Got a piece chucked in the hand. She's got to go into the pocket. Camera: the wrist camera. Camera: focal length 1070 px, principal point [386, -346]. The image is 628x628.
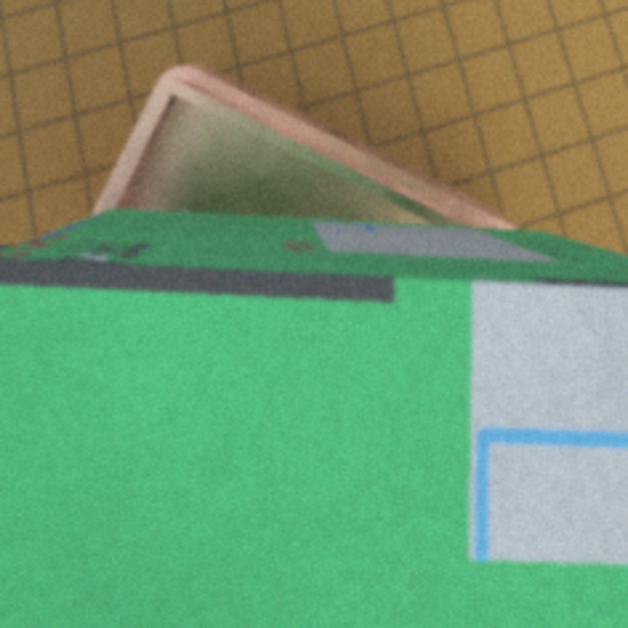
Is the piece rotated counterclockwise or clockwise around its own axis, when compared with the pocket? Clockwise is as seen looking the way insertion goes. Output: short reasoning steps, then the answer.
Across its leading end, its midline runs from [94, 328] to [542, 347]
Matched to the pocket, that would run from [123, 235] to [528, 444]
So it's rolled about 21° counterclockwise
Answer: Counterclockwise

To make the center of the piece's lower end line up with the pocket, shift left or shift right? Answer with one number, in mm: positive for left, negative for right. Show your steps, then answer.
Leading end at [322, 337], pocket at [307, 289]
Gap along the axis ≈ 19.0 mm
Pushed straight in, it lands at [318, 303]
Its miss has a component of 10.9 px right
Scale that way ≈ 7.34 px/mm
Offset = 10.9 / 7.34 = 1.5 mm
Answer: 1.5

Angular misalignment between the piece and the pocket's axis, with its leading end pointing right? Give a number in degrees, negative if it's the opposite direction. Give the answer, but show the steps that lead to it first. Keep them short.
Leading end at [322, 337]
50 mm back along its center line: [353, 440]
If it were straight, that would be at [339, 501]
The difference has a component of 12.7 px right
At about 13.01 px/mm, that's 12.7 / 13.01 = 1.0 mm
Its tail end leans asin(1.0 / 50) = 1° that way, so its leading end points left
Answer: -1

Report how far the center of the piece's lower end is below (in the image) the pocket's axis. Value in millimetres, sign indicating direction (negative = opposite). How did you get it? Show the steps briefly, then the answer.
Leading end at [322, 337], pocket at [307, 289]
Gap along the axis ≈ 19.0 mm
Pushed straight in, it lands at [318, 303]
Its miss has a component of 13.7 px toward the bottom of the picture
Scale that way ≈ 8.4 px/mm
Offset = 13.7 / 8.4 = 1.6 mm
Answer: 1.6

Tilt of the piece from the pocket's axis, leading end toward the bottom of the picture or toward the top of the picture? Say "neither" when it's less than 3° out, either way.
Down

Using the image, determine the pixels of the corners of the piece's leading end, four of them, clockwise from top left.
[111, 208], [541, 230], [544, 474], [76, 458]

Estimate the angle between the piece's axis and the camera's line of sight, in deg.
8

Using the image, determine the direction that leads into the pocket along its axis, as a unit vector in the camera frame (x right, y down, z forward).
[-0.08, 0.35, 0.93]

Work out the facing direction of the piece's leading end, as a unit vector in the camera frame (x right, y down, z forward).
[-0.10, 0.42, 0.90]
